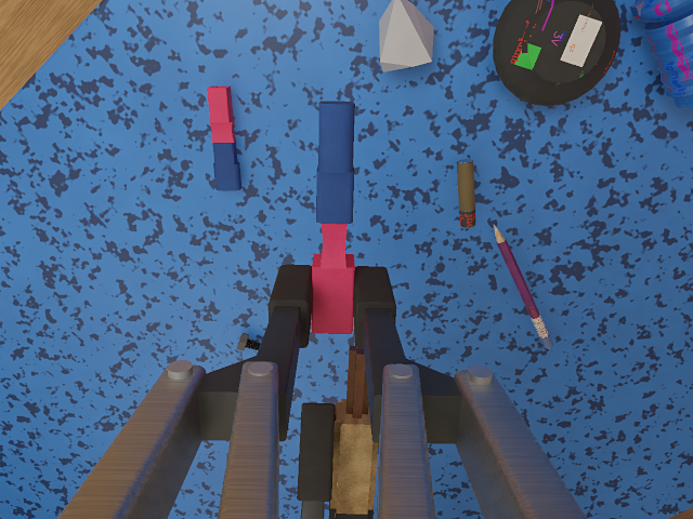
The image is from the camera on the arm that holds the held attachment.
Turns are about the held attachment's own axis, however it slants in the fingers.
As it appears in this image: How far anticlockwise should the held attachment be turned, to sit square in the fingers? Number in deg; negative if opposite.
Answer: 0

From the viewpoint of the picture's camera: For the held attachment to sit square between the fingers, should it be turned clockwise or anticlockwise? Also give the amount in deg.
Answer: 0 deg
